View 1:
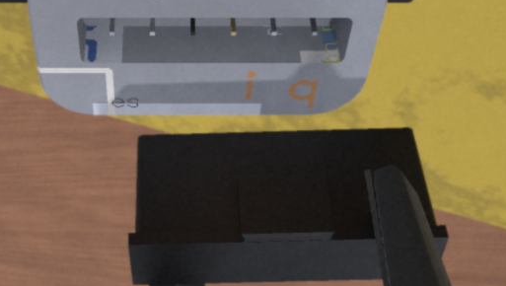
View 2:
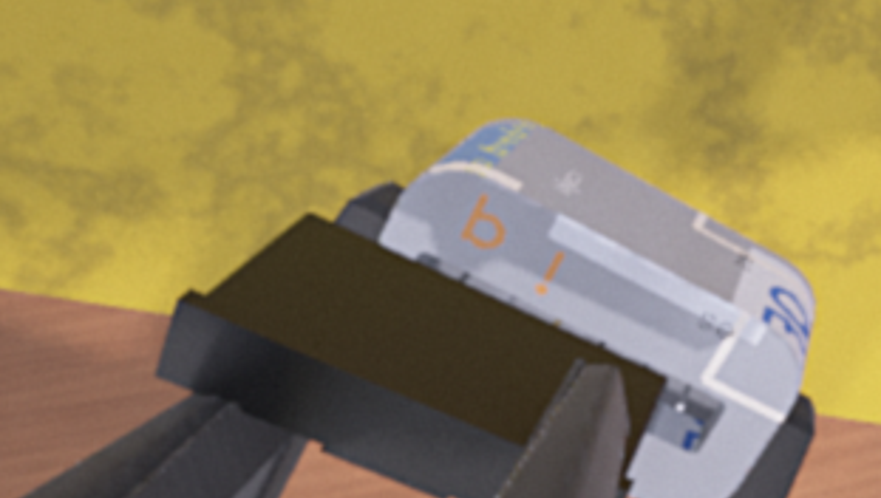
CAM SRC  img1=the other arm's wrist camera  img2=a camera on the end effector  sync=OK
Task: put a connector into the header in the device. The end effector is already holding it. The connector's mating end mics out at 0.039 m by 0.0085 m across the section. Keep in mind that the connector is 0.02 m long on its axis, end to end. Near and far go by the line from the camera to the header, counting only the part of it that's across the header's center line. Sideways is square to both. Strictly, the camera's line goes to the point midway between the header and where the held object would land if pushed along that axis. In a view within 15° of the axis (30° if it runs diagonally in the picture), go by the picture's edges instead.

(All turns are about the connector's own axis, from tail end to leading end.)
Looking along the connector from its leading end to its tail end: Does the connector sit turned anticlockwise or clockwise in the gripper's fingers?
Anticlockwise
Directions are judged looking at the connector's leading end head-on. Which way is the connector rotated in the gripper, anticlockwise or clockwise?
Anticlockwise
